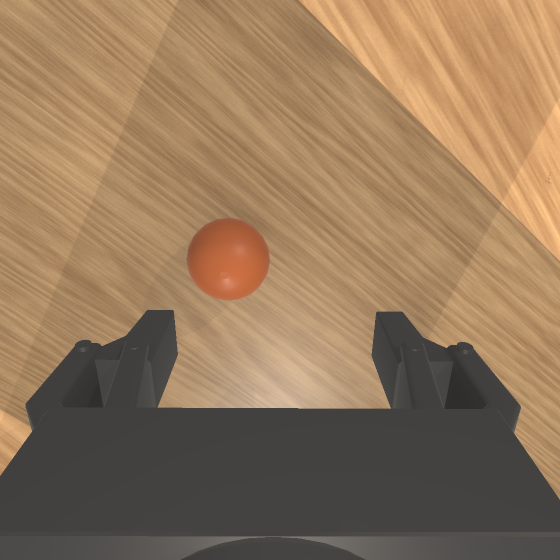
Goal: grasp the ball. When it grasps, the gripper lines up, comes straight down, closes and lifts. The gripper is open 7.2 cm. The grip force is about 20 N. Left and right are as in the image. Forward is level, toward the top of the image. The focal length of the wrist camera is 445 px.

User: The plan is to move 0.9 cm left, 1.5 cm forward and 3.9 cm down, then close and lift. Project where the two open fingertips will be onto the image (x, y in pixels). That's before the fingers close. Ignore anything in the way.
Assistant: (170, 257) and (337, 258)

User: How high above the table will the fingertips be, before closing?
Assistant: 1.8 cm

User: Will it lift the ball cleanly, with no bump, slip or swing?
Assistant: Yes

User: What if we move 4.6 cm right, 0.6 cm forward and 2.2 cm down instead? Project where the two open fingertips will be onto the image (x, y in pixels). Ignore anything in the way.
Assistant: (299, 293) and (477, 294)

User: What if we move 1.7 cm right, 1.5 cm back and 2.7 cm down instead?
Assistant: (230, 331) and (396, 332)

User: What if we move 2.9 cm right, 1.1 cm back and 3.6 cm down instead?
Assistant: (259, 313) and (419, 314)

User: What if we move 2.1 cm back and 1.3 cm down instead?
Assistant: (187, 361) and (363, 362)

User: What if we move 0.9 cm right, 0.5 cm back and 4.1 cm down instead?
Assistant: (215, 298) and (373, 299)

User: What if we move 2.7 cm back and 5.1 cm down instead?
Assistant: (202, 329) and (348, 330)

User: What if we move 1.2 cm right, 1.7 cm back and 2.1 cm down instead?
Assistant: (218, 344) and (388, 345)

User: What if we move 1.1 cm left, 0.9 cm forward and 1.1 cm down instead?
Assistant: (150, 298) and (340, 300)
